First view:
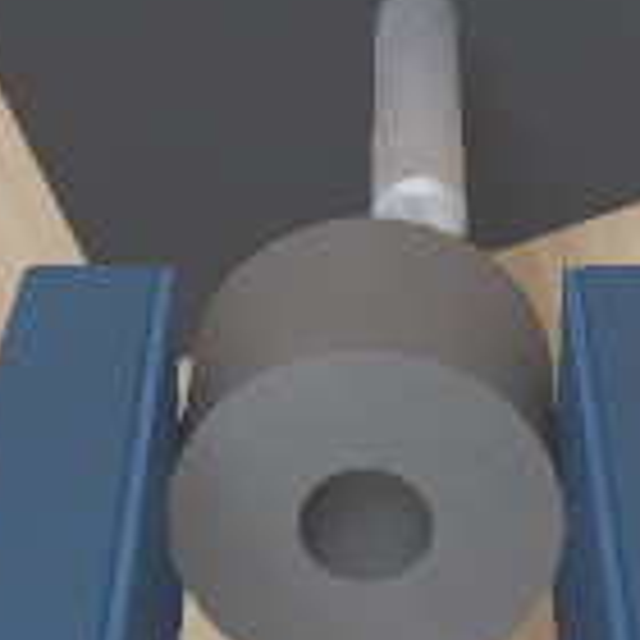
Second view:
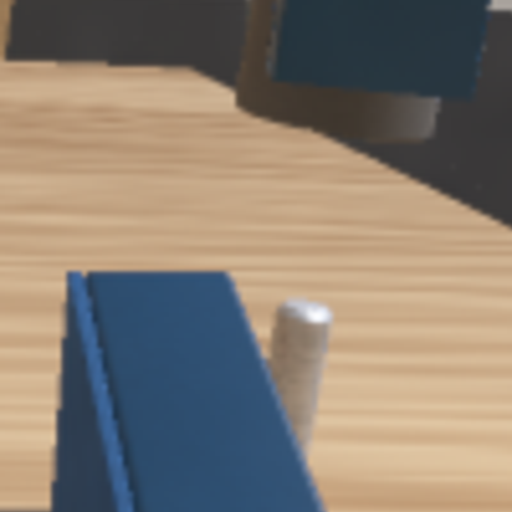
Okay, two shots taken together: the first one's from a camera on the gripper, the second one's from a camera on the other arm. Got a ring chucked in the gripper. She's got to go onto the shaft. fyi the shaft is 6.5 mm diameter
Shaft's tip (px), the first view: (419, 225)
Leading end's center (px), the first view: (372, 379)
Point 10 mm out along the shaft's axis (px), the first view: (420, 294)
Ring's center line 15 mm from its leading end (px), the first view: (366, 507)
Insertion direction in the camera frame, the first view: [0.01, -0.53, 0.85]
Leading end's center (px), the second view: (332, 119)
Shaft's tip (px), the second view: (305, 305)
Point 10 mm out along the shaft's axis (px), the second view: (320, 219)
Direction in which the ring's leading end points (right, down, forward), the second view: [-0.12, 0.94, 0.32]
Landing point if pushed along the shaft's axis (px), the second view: (301, 298)
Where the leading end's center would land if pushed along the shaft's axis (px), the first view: (375, 226)
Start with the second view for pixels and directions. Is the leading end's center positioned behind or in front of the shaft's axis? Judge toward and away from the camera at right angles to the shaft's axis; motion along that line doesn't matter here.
Behind
